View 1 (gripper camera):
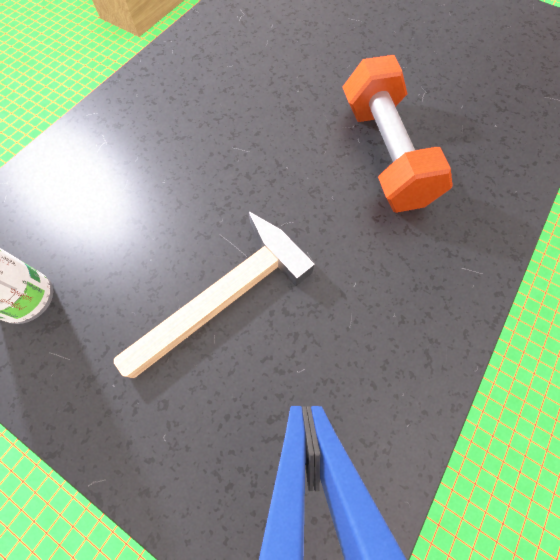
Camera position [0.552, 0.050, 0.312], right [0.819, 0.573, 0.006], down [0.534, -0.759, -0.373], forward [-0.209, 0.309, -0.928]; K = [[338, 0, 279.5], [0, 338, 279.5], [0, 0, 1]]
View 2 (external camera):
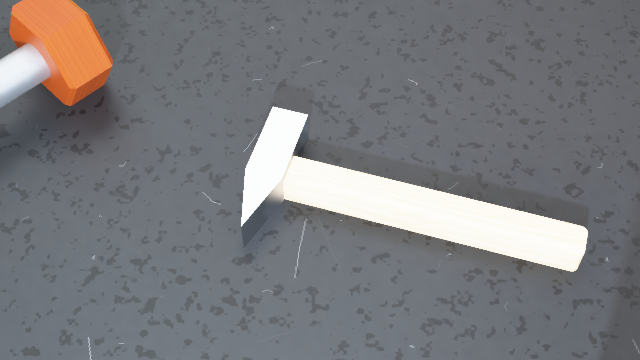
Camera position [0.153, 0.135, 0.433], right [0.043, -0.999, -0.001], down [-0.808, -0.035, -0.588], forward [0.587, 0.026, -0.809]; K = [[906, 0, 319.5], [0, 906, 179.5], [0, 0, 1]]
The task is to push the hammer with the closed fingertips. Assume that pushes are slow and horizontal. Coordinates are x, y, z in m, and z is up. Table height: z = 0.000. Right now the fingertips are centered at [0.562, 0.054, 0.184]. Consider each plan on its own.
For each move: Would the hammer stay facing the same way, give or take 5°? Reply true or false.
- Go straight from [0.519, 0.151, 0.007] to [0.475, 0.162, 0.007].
true
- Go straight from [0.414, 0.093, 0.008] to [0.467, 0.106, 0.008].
false
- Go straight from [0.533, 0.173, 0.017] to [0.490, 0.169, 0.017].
true
